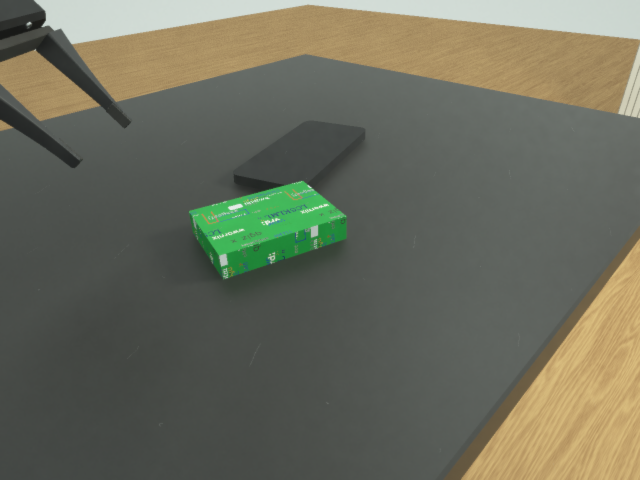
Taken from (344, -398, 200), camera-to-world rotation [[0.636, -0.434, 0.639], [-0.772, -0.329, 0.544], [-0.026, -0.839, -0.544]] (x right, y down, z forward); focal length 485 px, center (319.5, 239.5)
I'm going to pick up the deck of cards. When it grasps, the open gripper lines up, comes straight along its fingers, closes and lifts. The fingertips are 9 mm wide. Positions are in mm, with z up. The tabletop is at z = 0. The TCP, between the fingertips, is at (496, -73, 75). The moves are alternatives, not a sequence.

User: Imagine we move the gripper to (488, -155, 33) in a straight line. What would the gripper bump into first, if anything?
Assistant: Nothing

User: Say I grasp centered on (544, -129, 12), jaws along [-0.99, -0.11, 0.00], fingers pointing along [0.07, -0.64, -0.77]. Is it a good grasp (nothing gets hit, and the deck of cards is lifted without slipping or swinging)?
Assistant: No.

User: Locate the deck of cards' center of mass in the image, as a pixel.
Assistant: (267, 224)
